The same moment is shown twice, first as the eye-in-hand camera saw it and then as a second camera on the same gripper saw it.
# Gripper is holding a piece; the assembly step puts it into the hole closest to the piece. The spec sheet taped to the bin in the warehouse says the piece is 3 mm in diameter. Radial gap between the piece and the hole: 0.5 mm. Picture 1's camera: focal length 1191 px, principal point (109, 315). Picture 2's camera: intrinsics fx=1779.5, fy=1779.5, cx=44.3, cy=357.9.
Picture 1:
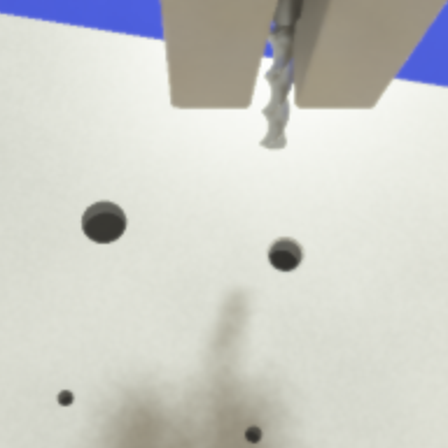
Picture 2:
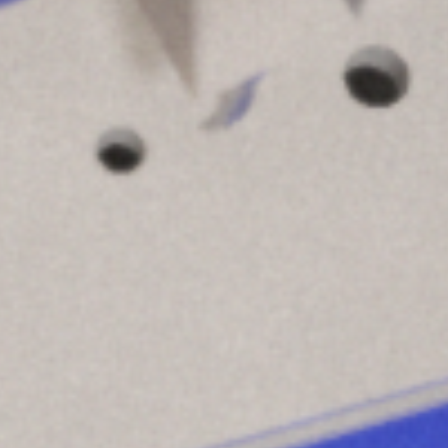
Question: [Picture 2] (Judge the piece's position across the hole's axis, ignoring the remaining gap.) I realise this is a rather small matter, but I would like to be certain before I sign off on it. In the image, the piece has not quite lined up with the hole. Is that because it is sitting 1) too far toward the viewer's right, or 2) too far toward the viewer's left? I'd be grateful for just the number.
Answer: 1
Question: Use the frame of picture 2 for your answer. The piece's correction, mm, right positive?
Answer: -6.9 mm
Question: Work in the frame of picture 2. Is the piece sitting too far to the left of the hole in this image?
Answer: No
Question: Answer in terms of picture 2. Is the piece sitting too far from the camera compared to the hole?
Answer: No
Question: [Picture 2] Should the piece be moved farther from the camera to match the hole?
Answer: Yes
